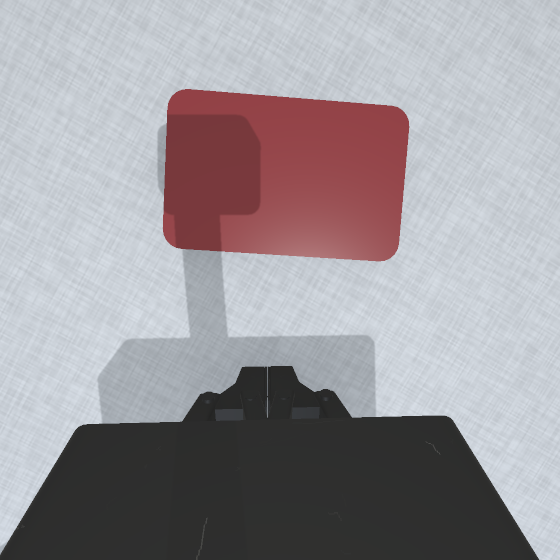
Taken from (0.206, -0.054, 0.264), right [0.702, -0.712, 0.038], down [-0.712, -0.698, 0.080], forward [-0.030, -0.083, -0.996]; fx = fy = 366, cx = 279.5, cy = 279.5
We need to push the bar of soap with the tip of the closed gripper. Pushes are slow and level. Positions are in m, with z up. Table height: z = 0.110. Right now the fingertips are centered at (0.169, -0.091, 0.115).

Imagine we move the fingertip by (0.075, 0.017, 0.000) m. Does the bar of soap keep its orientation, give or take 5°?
No.

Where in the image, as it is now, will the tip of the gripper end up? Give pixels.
(366, 218)

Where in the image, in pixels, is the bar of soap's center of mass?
(284, 184)

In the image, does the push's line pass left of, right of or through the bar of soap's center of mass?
Right of it
